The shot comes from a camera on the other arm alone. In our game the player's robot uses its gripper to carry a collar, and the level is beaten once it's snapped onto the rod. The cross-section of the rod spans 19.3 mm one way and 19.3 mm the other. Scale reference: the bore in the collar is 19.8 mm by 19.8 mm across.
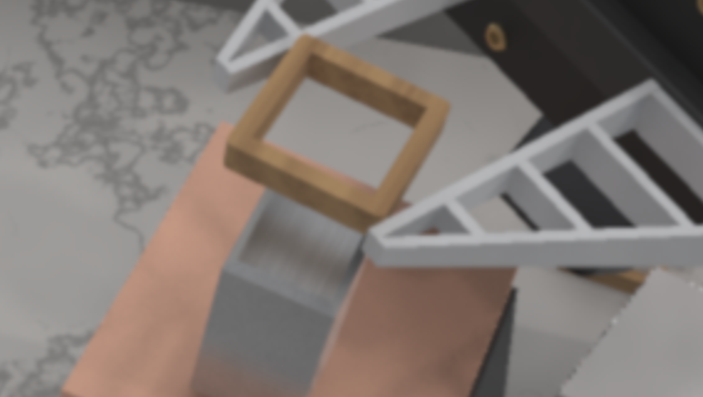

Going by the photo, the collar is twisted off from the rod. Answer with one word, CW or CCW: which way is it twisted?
CW
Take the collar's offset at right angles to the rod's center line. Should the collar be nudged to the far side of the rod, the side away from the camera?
No
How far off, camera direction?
4.7 mm too far from the camera.
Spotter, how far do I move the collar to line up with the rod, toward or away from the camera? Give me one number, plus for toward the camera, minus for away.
+4.7 mm
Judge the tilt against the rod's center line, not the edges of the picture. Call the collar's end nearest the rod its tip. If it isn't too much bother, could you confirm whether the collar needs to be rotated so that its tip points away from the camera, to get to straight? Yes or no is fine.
No
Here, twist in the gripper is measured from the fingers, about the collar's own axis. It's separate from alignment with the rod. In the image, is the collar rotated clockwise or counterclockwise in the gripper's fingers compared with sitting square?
counterclockwise
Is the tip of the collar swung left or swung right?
It's swung right.
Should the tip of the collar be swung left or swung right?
It should be swung left.
